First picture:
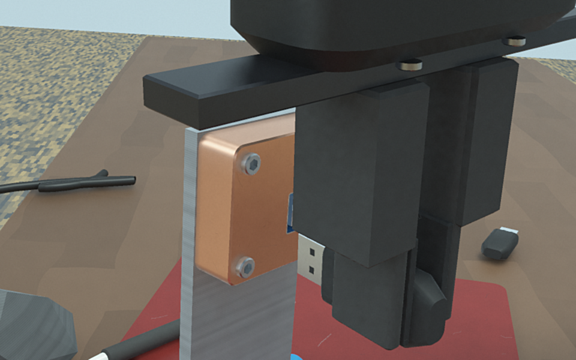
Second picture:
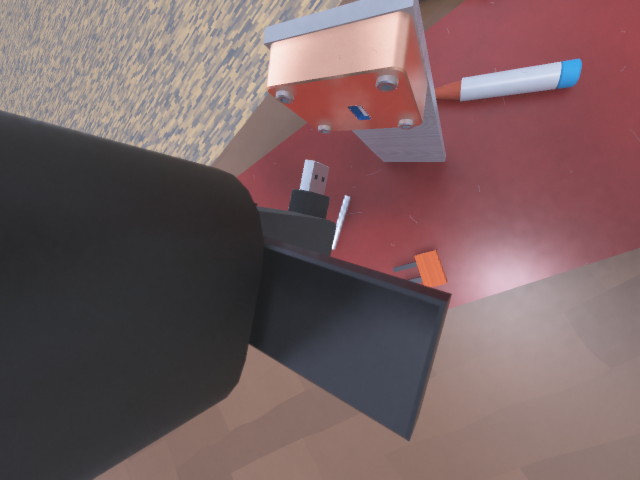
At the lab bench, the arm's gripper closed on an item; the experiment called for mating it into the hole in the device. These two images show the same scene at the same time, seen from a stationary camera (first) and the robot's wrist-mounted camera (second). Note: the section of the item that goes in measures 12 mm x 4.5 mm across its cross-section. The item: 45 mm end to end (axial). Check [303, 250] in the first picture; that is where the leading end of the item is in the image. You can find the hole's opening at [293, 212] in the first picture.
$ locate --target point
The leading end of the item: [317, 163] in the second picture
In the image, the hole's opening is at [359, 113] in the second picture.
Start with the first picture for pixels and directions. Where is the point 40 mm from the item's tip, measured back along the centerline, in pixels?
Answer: [419, 312]
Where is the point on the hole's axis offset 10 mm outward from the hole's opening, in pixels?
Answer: [319, 222]
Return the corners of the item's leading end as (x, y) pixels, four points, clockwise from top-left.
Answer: [297, 232], [310, 228], [308, 268], [296, 273]
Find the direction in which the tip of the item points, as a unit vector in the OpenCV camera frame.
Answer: [-0.66, -0.30, 0.69]
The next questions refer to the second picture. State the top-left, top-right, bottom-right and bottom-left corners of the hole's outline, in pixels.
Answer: [347, 106], [360, 105], [371, 119], [359, 120]
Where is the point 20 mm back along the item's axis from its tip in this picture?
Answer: [308, 212]
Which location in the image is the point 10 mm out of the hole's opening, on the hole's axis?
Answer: [356, 140]
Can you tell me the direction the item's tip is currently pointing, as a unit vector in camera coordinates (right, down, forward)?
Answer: [0.20, -0.97, -0.12]
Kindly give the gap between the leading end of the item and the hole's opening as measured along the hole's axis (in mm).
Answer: 18.1 mm
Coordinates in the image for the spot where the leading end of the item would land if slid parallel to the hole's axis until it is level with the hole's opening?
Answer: [322, 117]
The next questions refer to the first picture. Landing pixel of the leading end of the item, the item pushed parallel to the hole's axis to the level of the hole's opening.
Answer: [255, 229]
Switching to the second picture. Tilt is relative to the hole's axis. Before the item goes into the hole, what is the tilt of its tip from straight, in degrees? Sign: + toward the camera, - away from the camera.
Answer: +3°
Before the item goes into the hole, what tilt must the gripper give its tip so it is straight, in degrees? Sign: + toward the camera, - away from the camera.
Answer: -3°
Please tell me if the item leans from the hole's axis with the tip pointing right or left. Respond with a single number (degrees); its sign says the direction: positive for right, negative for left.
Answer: 5
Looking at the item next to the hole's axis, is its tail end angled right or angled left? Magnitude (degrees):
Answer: Left, 5°
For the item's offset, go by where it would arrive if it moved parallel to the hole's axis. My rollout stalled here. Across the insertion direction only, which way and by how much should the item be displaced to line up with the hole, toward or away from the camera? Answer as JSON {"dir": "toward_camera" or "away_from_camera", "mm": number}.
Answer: {"dir": "toward_camera", "mm": 8.2}
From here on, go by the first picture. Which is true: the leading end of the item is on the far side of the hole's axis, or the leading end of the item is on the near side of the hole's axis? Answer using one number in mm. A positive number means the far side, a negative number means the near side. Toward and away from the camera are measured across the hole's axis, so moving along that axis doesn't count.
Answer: -13.4
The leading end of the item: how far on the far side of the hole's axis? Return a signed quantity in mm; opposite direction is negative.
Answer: -13.4
